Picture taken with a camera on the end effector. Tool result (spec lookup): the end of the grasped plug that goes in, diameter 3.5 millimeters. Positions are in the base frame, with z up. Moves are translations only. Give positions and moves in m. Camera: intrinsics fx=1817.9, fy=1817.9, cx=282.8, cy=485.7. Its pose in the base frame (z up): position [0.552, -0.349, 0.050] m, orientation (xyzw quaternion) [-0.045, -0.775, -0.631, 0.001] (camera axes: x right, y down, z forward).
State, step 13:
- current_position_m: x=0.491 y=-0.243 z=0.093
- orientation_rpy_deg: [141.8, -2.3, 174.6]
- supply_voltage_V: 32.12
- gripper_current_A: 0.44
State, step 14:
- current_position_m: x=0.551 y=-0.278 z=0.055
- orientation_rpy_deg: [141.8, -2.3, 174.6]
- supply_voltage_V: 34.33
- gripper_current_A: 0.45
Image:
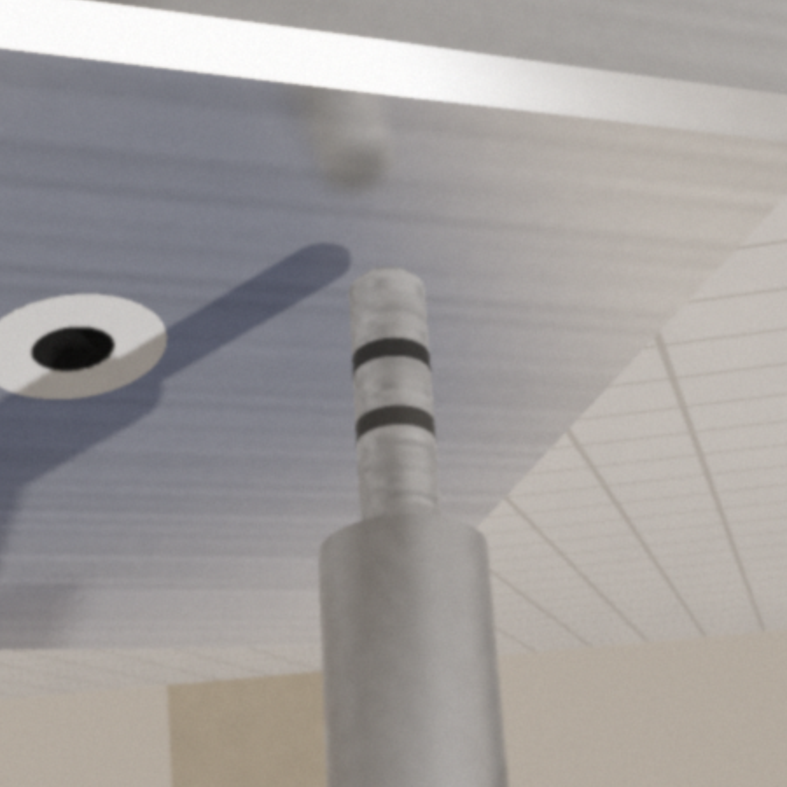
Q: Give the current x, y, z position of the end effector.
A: x=0.551 y=-0.278 z=0.055
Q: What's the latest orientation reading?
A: [141.8, -2.3, 174.6]
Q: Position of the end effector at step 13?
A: x=0.491 y=-0.243 z=0.093
